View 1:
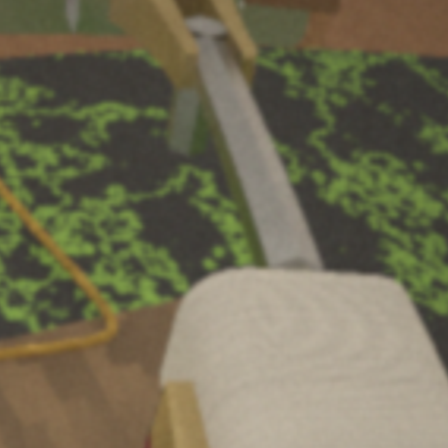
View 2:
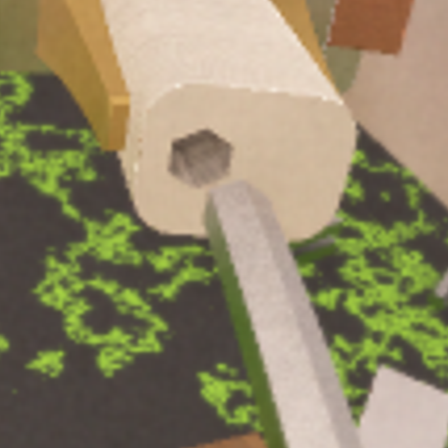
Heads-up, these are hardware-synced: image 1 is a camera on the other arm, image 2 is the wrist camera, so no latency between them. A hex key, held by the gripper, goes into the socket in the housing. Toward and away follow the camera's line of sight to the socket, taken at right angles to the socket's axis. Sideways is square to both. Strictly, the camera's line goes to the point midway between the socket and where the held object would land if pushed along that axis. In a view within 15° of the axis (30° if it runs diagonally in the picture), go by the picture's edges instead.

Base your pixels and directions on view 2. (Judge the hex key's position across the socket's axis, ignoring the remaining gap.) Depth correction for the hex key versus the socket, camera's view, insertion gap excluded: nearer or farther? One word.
nearer

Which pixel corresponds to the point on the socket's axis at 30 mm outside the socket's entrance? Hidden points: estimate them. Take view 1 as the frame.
(275, 208)

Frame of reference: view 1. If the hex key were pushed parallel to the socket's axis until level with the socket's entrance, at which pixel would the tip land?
(317, 344)

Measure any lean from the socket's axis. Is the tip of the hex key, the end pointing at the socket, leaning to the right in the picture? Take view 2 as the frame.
Yes

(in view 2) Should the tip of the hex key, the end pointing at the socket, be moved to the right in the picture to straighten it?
No

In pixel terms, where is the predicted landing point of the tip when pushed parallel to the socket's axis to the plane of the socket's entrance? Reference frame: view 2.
(215, 162)

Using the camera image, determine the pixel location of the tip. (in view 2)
(234, 206)

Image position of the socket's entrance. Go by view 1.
(334, 342)

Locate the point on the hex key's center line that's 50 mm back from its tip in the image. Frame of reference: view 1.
(227, 105)

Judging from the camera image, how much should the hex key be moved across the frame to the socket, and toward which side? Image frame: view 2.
2 mm toward the left

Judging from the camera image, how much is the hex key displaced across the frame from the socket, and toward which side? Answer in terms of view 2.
2 mm toward the right

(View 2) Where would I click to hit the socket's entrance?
(200, 159)

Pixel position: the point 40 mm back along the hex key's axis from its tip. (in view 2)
(297, 394)

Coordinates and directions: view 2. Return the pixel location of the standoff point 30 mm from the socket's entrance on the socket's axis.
(248, 278)

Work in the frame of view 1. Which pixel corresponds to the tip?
(293, 283)

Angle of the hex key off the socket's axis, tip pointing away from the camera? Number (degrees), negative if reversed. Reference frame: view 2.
3
